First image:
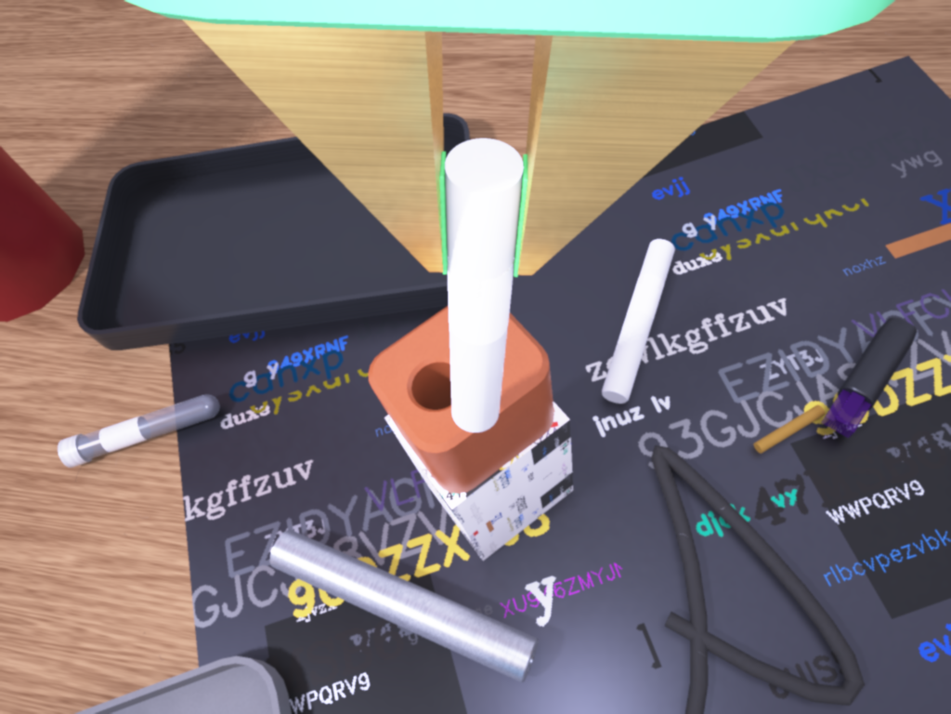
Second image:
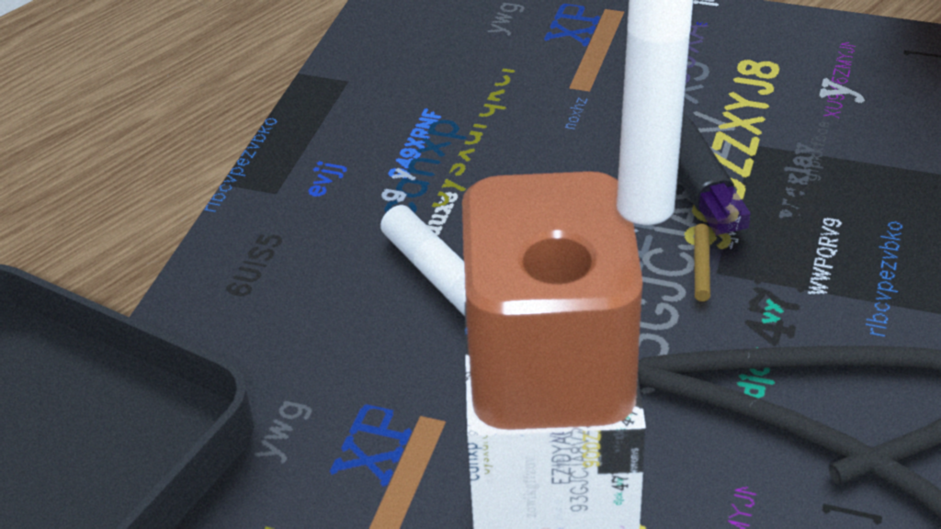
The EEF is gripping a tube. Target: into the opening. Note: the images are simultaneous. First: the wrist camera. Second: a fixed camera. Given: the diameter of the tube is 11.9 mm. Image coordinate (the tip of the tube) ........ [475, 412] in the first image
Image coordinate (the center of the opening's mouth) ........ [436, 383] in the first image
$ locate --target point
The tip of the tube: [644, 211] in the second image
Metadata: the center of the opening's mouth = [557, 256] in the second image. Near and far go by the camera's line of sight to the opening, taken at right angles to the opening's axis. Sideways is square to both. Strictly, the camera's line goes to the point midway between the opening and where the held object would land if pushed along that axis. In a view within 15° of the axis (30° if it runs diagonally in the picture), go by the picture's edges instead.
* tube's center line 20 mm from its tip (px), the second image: [651, 126]
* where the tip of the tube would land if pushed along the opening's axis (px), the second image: [643, 247]

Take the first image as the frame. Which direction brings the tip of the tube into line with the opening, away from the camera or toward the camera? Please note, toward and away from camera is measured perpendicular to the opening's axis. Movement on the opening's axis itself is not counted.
away

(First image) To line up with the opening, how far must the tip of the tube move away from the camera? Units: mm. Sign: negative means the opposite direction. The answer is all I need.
+17.3
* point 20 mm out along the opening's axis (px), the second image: [557, 184]
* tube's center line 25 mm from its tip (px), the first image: [477, 361]
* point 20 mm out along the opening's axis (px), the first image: [422, 349]

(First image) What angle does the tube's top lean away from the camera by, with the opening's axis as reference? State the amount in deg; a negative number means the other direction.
0

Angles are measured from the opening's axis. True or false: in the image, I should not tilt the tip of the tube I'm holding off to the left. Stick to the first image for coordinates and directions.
True

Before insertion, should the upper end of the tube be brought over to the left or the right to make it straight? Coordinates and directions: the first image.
left

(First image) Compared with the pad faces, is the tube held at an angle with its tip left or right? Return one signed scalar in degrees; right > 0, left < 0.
0

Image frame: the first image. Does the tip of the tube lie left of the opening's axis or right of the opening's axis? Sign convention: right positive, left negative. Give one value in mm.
+6.7

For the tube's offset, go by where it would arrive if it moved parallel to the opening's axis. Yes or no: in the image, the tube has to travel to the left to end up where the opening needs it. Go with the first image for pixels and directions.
Yes
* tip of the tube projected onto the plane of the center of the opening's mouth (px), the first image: [480, 428]
